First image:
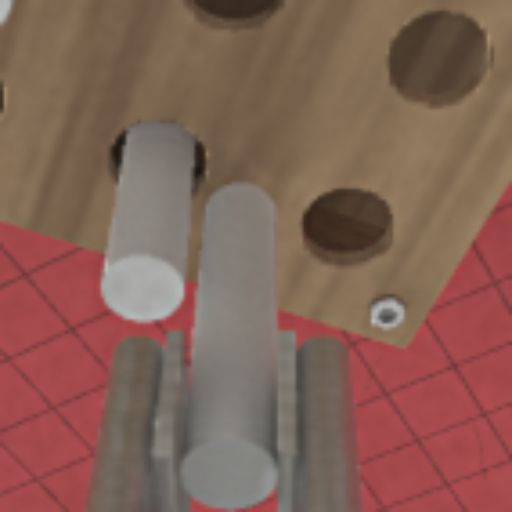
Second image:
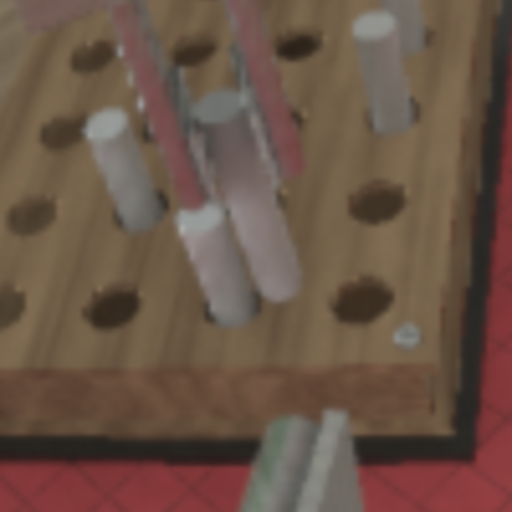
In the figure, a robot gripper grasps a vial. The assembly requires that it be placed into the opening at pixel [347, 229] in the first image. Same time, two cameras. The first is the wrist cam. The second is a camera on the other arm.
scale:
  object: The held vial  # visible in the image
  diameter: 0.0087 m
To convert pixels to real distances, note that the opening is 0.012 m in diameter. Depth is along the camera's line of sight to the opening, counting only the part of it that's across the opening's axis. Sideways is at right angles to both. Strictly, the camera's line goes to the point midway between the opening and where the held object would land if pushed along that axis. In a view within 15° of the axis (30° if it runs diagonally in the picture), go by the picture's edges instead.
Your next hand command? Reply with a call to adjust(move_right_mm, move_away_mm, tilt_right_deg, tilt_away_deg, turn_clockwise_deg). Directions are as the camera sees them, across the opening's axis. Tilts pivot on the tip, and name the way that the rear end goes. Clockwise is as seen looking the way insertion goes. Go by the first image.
adjust(13.2, 6.6, 1, 2, 0)
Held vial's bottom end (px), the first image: (240, 210)
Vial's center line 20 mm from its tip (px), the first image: (236, 309)
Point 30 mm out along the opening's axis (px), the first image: (365, 390)
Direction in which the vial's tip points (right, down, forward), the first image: [0.00, -0.55, 0.84]
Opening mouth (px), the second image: (360, 299)
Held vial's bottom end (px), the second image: (281, 285)
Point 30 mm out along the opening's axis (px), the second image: (330, 189)
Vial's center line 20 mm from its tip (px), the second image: (254, 210)
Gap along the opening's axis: 4.4 mm
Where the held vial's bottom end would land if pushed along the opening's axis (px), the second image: (286, 300)
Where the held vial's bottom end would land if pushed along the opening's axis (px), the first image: (241, 190)
